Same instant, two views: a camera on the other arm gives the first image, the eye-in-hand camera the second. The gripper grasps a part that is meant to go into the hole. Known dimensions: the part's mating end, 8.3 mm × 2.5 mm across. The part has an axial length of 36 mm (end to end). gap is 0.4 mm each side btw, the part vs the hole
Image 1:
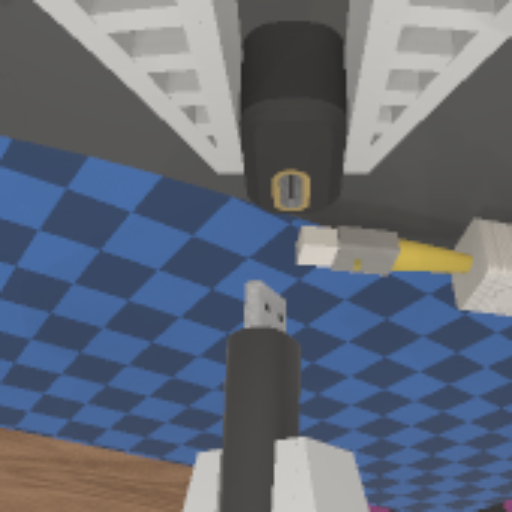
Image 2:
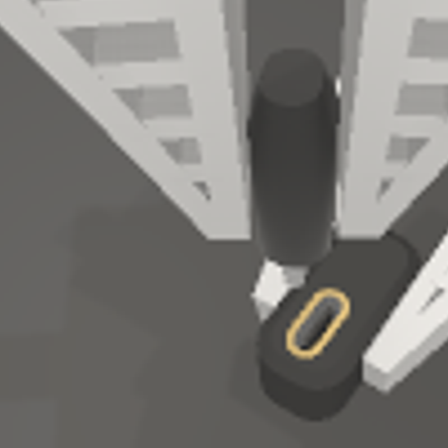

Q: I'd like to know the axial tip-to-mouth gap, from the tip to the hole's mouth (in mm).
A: 16
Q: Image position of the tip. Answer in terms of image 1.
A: (266, 291)
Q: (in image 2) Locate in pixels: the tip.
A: (297, 258)
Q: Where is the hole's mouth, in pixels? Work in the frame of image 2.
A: (317, 322)
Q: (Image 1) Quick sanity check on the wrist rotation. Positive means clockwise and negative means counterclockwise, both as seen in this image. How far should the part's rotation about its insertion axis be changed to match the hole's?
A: 27°
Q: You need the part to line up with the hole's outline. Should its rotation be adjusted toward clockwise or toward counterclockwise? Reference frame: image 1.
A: It should be adjusted toward clockwise.
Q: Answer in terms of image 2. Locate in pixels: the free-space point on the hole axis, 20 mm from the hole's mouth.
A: (321, 256)
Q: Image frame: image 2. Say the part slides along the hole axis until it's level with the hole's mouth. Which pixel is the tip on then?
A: (297, 310)
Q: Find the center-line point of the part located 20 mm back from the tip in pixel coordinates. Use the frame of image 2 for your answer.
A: (294, 169)
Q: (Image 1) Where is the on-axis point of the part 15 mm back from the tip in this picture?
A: (262, 400)
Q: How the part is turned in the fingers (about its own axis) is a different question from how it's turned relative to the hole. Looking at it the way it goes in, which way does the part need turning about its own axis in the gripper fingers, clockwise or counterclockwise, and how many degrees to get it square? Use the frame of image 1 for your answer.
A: 7° counterclockwise
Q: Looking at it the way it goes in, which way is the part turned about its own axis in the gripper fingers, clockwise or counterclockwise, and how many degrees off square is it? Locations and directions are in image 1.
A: 7° clockwise
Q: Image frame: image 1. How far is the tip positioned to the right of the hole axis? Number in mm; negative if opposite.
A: -3
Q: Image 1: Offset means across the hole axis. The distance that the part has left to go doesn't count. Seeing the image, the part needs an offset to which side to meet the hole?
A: The right
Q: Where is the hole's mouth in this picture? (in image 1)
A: (291, 191)
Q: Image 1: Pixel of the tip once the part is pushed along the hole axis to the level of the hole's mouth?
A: (268, 191)
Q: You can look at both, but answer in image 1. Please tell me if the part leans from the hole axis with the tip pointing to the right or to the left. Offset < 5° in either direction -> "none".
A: none
